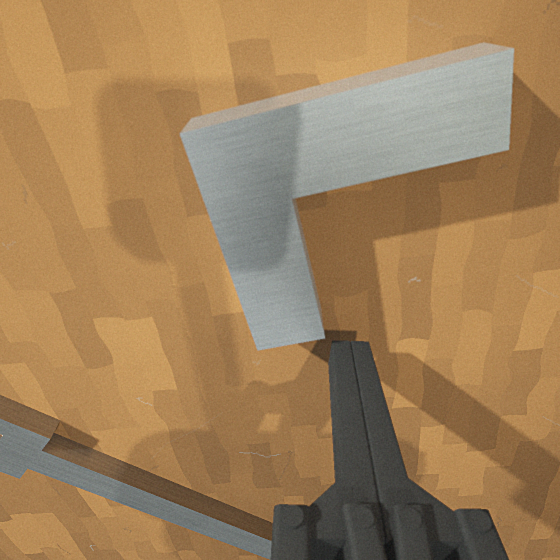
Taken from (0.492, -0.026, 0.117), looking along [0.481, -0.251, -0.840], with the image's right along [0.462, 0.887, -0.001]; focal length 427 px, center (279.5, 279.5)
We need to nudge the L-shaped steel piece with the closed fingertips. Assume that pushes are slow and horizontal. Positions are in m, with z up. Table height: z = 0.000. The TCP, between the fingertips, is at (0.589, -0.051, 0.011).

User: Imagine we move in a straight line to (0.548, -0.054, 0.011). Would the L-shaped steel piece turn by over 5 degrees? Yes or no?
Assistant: Yes
